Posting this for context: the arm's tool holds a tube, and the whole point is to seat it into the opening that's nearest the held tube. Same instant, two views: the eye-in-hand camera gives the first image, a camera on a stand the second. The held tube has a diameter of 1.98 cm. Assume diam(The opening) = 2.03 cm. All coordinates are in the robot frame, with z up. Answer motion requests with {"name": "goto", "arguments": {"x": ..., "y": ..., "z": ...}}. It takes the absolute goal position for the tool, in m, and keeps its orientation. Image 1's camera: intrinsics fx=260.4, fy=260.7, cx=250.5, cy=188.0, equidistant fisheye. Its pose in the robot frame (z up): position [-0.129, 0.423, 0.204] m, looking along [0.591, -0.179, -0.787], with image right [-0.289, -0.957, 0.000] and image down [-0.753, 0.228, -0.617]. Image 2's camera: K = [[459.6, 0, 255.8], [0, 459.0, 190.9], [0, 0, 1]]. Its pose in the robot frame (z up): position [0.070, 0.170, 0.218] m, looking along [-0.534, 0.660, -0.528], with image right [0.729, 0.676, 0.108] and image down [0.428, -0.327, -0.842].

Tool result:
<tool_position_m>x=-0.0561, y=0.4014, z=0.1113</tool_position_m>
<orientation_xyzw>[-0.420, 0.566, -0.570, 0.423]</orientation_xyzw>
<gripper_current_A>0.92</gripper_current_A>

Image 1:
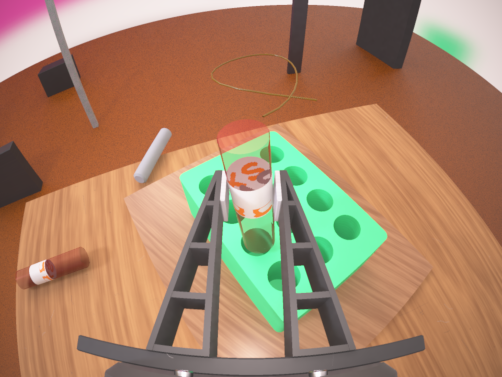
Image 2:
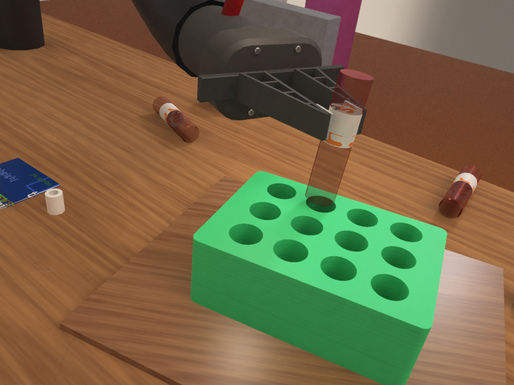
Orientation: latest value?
[-0.420, 0.566, -0.570, 0.423]

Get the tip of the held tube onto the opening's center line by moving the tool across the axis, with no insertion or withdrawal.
{"name": "goto", "arguments": {"x": -0.0550, "y": 0.4028, "z": 0.1113}}

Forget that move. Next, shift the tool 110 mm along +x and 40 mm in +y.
{"name": "goto", "arguments": {"x": 0.0539, "y": 0.4414, "z": 0.1113}}
